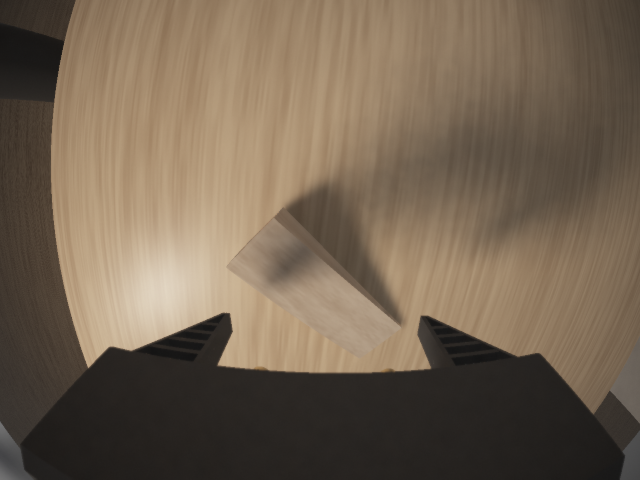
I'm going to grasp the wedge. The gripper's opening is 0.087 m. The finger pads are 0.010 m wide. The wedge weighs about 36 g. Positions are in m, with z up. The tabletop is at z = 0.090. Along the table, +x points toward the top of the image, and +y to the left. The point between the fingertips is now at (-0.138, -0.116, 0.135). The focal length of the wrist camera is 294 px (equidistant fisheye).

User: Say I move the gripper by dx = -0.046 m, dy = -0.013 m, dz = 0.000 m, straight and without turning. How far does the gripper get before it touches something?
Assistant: All the way
